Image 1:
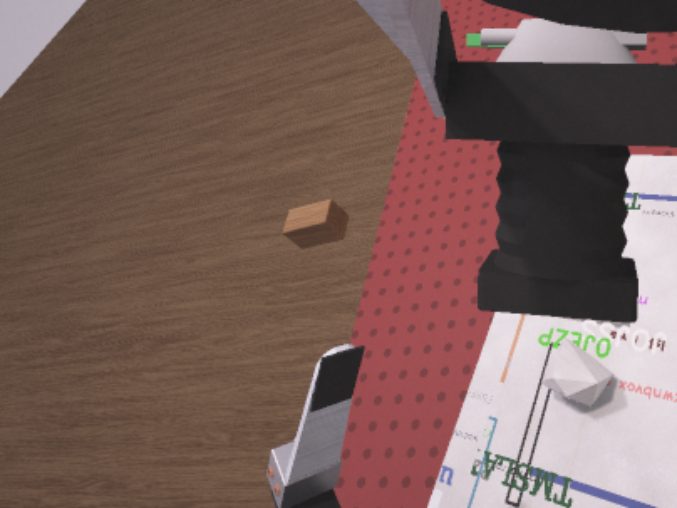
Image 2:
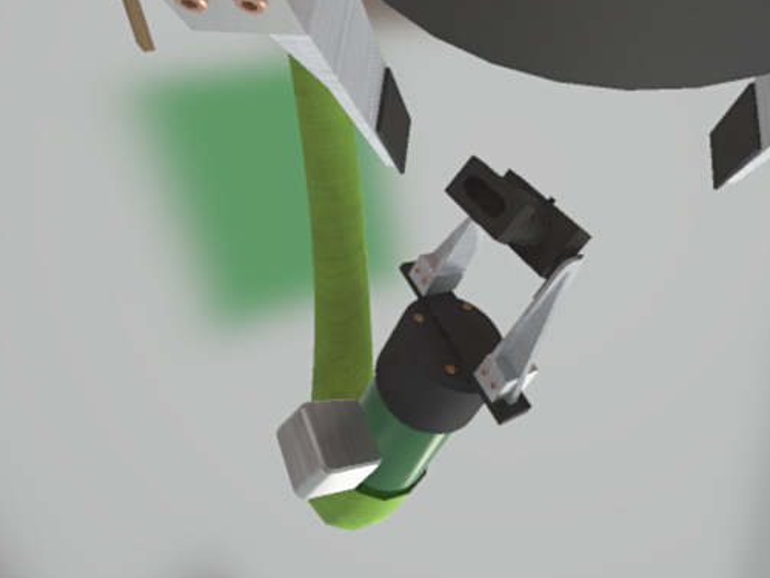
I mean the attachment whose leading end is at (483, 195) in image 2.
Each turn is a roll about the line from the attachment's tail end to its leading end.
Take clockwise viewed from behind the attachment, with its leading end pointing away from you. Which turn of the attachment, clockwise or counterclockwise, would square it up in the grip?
Counterclockwise

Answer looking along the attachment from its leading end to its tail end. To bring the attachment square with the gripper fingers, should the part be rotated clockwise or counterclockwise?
Clockwise

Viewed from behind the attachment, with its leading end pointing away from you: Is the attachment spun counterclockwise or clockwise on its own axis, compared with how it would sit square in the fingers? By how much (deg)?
6.8° clockwise

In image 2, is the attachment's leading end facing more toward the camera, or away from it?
Toward
